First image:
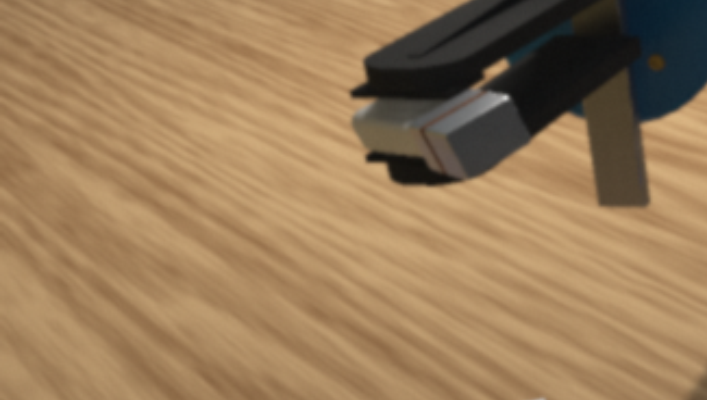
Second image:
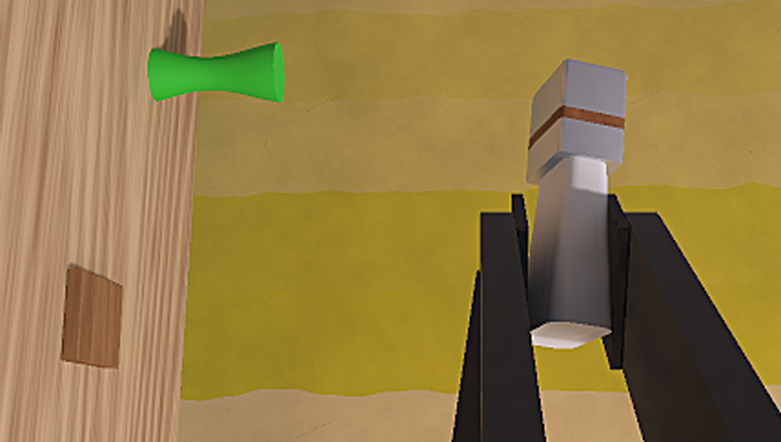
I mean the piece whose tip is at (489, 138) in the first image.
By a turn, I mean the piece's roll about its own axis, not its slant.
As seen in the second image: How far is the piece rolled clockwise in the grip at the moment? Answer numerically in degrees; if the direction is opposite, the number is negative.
16

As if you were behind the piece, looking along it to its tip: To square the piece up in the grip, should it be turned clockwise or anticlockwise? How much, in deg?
16° anticlockwise

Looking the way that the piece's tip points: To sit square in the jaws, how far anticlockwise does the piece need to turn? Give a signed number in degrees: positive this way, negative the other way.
16

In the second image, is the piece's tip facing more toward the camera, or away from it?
Away

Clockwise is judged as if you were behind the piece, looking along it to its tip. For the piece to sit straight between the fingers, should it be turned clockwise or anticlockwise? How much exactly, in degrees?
16° anticlockwise
